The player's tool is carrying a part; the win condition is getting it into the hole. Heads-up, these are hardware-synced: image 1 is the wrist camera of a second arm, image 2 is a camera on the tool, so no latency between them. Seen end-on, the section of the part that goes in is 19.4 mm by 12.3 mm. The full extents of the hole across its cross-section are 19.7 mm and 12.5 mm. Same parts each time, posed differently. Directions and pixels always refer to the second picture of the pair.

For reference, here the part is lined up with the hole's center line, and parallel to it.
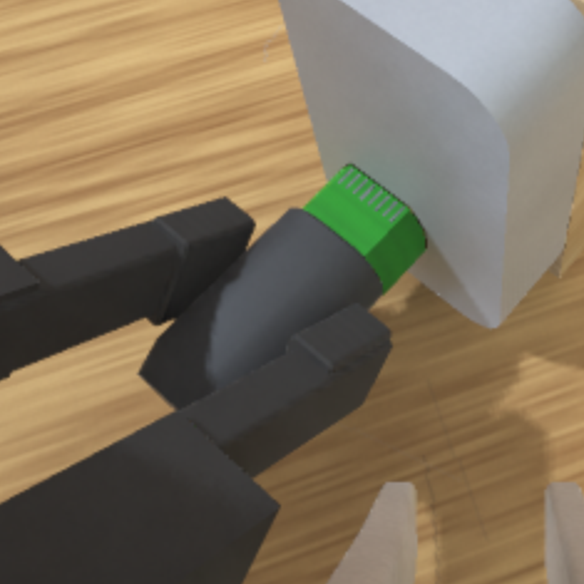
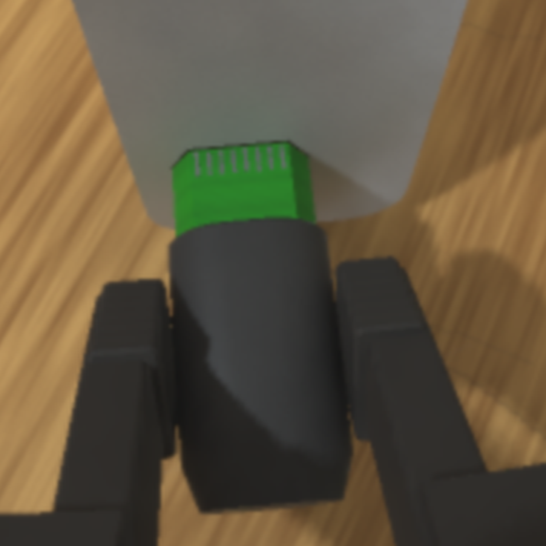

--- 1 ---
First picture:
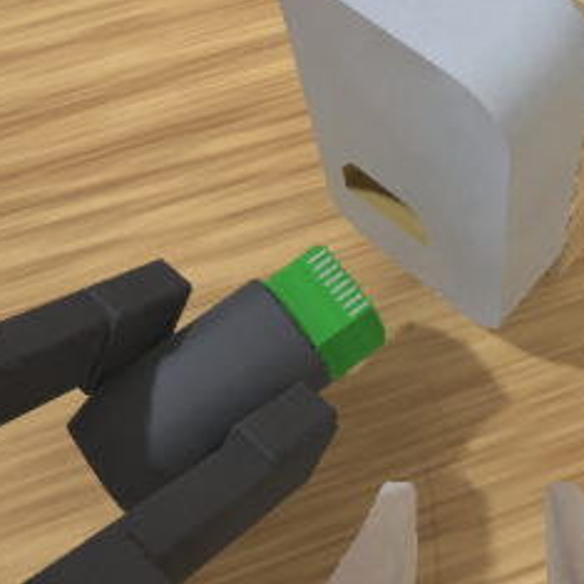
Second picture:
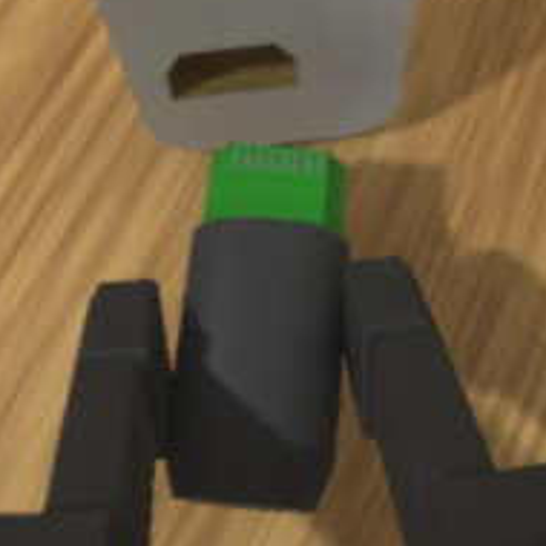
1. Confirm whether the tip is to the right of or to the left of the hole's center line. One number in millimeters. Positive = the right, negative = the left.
6
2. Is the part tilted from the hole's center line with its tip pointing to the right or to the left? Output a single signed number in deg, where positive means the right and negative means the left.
11
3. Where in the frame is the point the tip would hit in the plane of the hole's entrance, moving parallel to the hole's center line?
[269, 77]
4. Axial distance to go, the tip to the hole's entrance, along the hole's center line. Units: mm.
15 mm

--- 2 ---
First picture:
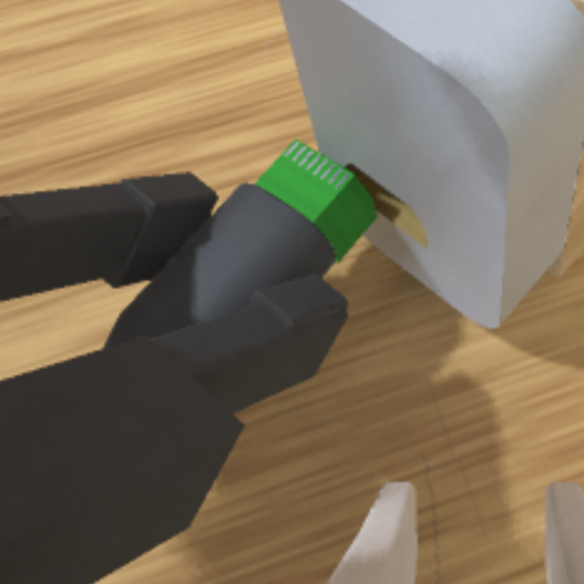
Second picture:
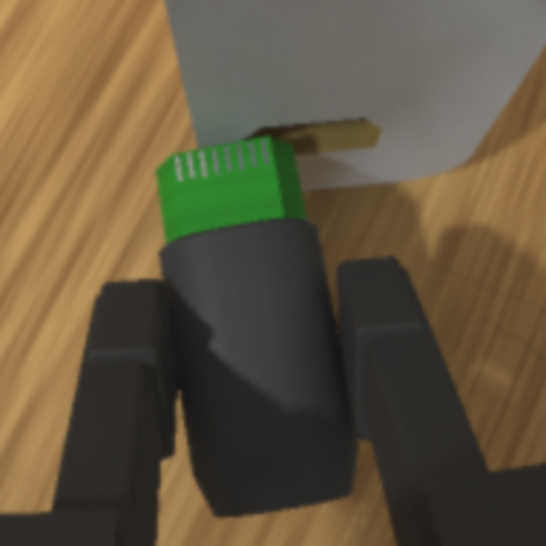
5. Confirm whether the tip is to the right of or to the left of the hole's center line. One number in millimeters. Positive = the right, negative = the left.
-12
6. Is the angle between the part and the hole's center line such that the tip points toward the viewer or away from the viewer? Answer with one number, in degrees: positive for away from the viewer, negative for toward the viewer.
0
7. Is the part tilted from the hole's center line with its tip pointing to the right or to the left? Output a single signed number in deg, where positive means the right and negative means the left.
-4
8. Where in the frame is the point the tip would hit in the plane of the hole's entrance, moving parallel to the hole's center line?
[223, 152]
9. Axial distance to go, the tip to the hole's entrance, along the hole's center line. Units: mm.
1 mm

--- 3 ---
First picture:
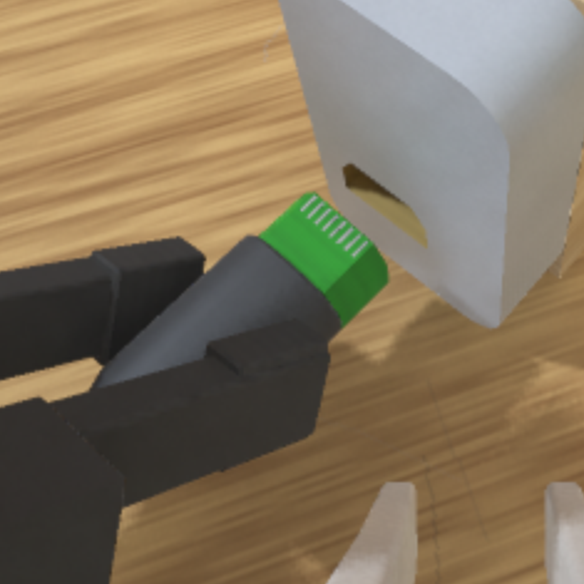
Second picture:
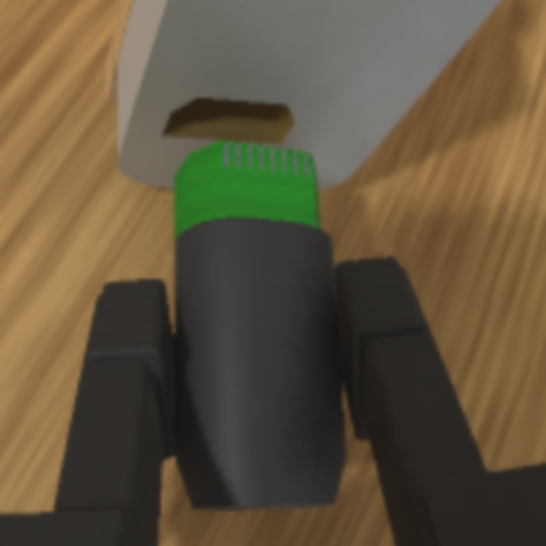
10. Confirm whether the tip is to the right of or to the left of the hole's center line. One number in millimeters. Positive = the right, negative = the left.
2
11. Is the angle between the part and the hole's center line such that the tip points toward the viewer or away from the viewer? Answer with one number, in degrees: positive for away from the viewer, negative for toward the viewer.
0
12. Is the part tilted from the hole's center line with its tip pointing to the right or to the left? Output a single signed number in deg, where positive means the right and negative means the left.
2
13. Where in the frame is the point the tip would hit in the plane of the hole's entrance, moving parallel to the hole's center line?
[246, 106]
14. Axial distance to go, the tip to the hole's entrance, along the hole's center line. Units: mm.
10 mm
